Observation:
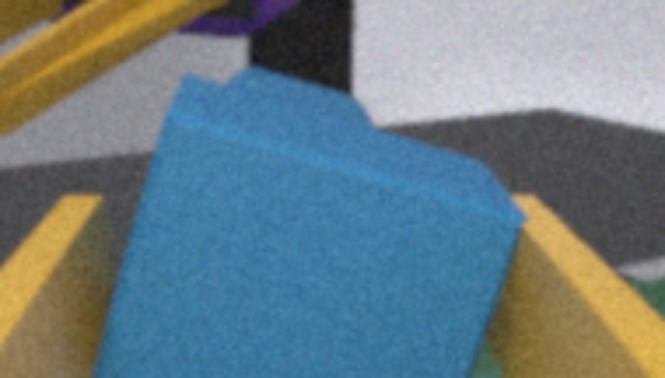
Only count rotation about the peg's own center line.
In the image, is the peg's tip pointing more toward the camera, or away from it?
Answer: away

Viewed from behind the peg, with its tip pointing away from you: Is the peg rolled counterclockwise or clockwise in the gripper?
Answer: clockwise

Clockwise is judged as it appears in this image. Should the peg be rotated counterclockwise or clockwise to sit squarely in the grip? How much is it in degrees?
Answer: counterclockwise, 16.8°
